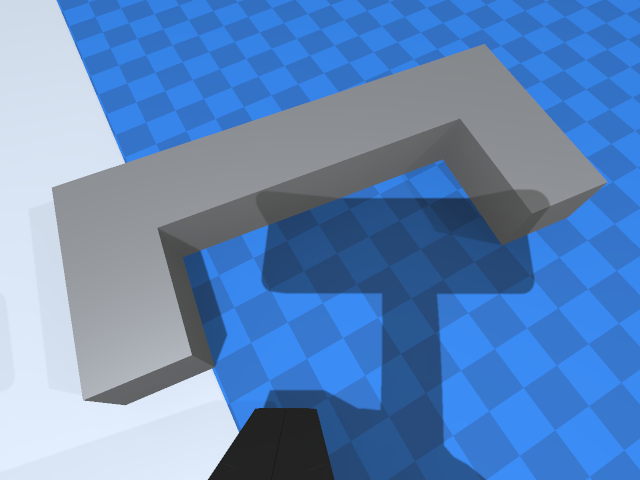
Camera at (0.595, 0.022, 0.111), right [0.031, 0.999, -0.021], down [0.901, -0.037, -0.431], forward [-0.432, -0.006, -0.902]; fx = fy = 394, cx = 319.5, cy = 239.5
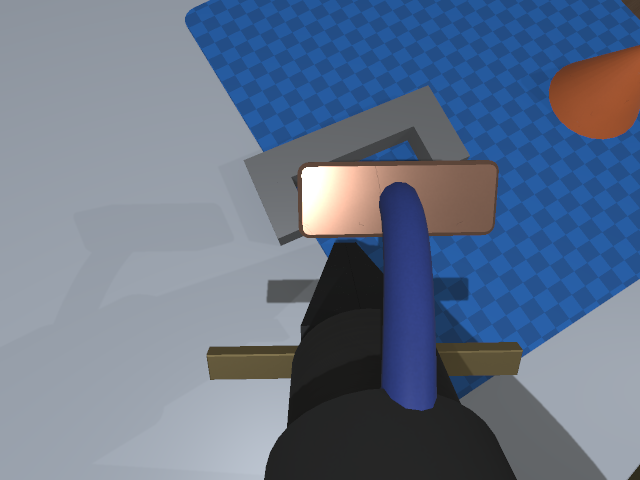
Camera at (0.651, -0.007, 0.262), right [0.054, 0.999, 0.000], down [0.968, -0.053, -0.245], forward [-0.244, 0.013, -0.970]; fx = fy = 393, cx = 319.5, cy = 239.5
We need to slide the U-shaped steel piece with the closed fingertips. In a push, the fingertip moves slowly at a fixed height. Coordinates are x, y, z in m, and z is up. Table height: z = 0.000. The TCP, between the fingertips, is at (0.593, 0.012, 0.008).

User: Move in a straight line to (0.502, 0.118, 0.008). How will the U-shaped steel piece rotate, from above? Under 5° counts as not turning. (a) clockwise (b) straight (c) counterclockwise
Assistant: c

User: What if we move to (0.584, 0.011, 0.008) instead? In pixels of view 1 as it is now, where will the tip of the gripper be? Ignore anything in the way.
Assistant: (280, 380)
